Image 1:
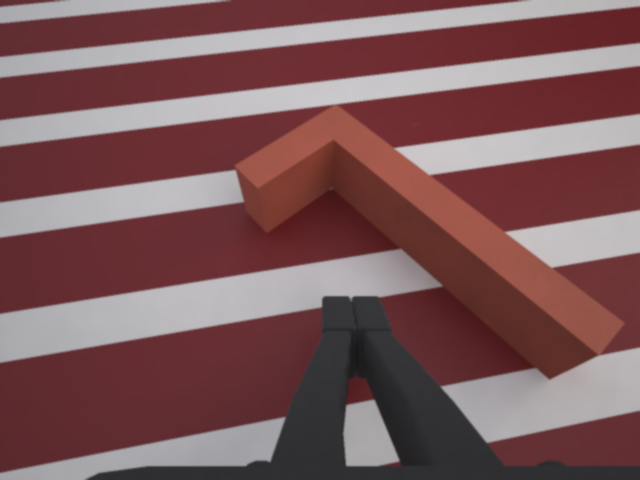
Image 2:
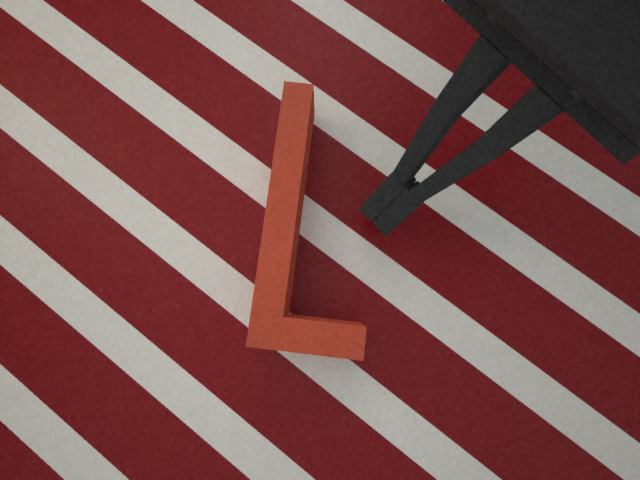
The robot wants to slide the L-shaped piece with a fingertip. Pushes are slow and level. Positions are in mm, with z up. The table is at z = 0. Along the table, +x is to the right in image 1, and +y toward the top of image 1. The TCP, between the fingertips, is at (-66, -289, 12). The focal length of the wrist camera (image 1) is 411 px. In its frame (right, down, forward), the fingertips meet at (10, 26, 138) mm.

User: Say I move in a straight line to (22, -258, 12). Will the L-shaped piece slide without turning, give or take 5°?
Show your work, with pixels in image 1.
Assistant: The push goes from (350, 317) to (582, 240).
In image 1, it goes mostly right.
The center of mass is at (397, 216). Projected to the push's height, it's at (396, 220).
The push's line passes below the center of mass.
Pushing right, below the center of mass, turns it counterclockwise.
Answer: No.
